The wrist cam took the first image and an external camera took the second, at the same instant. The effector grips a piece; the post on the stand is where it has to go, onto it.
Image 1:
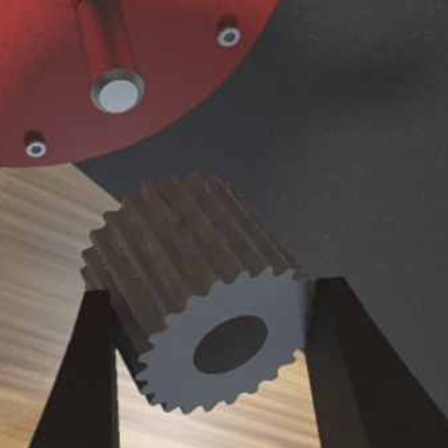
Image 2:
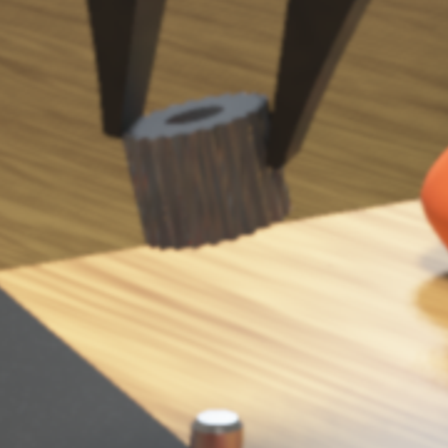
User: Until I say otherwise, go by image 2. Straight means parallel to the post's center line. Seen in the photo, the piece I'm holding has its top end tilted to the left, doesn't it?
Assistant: Yes
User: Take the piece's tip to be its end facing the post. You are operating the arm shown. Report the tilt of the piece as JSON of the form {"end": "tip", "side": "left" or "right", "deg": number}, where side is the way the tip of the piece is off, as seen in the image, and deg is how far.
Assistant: {"end": "tip", "side": "right", "deg": 14}
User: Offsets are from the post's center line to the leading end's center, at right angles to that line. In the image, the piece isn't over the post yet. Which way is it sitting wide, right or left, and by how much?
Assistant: Left, 1.2 mm
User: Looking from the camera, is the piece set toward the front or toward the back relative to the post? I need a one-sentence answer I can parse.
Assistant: It is set toward the back.
